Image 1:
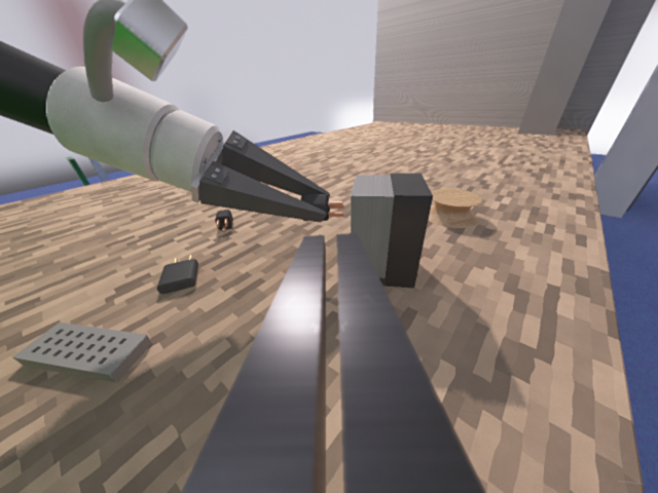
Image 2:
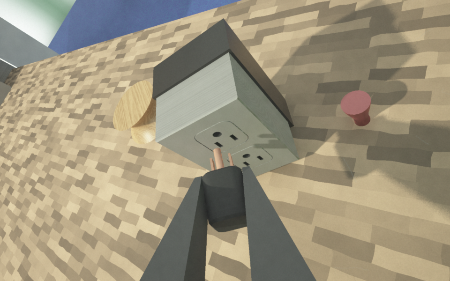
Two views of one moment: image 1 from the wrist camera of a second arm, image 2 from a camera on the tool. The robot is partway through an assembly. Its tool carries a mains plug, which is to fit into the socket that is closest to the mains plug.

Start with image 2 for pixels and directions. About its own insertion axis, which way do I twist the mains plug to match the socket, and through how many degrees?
Counterclockwise, through 21 degrees.
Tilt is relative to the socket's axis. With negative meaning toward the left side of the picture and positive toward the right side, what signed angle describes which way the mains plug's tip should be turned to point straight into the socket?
+3°
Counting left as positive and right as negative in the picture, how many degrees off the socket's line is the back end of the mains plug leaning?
-3°
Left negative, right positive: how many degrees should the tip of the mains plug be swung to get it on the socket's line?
3°
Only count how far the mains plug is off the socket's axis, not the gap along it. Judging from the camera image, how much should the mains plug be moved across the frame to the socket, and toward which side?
3.5 mm toward the right
